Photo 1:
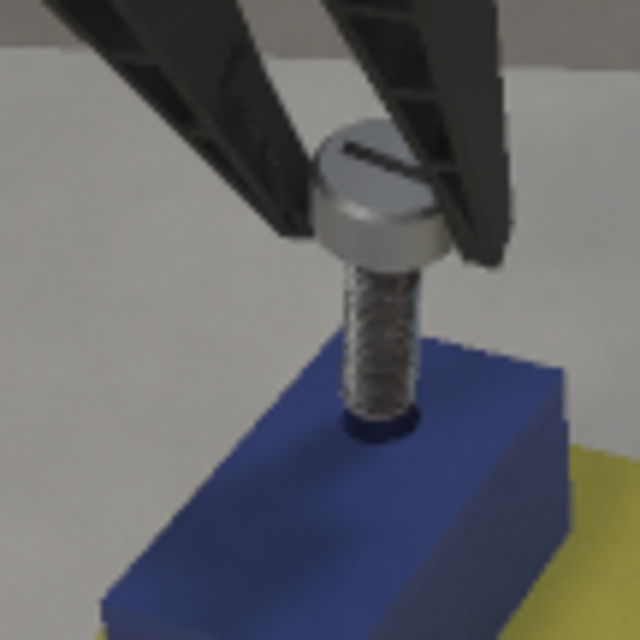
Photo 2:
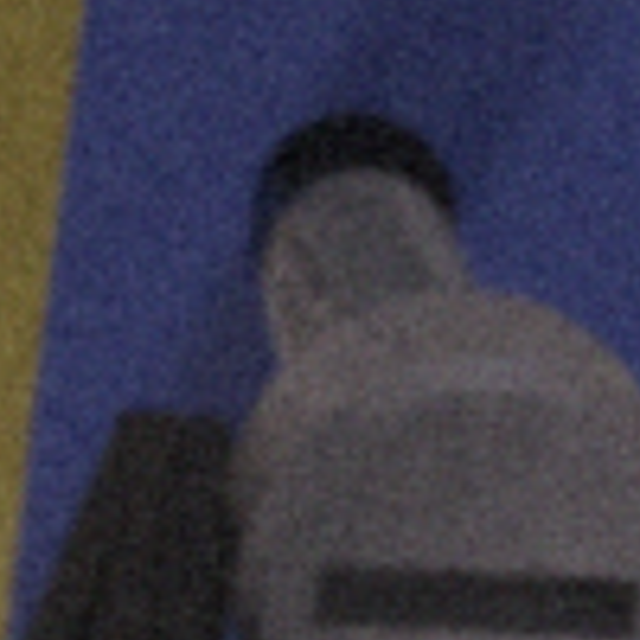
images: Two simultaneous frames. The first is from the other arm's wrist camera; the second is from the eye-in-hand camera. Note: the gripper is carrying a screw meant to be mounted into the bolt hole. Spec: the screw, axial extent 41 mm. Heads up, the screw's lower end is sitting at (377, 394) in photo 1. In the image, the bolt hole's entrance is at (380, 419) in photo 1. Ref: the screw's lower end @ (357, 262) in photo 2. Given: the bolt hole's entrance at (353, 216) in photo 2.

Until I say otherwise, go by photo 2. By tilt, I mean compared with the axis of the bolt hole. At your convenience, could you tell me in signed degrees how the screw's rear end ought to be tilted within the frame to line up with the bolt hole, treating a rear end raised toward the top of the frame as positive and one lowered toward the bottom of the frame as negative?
+7°
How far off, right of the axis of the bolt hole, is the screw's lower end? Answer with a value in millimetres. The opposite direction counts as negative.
1
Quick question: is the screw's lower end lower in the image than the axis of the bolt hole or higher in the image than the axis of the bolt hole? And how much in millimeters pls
Lower, 1 mm
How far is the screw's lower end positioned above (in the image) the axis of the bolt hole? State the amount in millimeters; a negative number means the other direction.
-1
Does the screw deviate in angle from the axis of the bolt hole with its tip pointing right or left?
Left
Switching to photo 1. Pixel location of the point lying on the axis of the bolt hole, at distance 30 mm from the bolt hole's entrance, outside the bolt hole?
(360, 231)
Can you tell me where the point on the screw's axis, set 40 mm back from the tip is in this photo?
(390, 170)
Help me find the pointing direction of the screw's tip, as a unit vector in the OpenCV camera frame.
[-0.07, 0.69, 0.72]
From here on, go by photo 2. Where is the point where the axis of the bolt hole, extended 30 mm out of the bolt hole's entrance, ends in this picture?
(308, 345)
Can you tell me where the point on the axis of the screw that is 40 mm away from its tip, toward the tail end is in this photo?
(474, 590)
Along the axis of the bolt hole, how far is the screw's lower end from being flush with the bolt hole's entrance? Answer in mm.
5 mm
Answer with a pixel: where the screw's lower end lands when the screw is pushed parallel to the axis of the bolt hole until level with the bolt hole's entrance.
(364, 242)
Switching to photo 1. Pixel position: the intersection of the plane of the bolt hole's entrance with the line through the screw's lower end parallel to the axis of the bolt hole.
(381, 425)
